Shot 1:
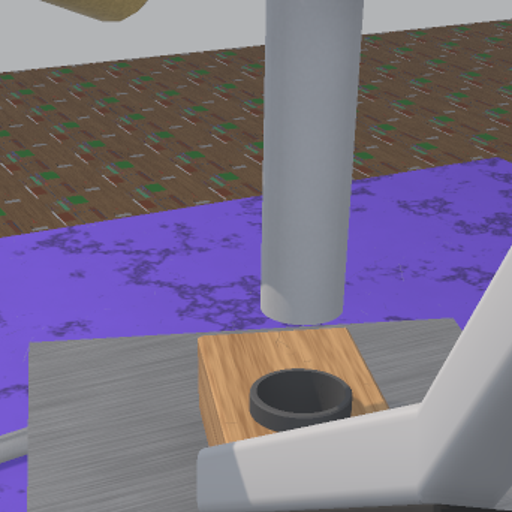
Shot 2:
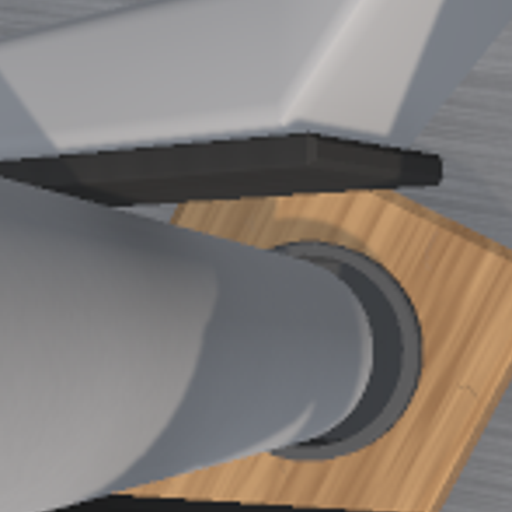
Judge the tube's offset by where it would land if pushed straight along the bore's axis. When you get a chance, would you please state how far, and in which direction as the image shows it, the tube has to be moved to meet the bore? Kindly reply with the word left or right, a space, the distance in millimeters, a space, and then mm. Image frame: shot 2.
left 1.0 mm

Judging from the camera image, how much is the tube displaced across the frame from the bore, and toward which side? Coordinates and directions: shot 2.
1.0 mm toward the right
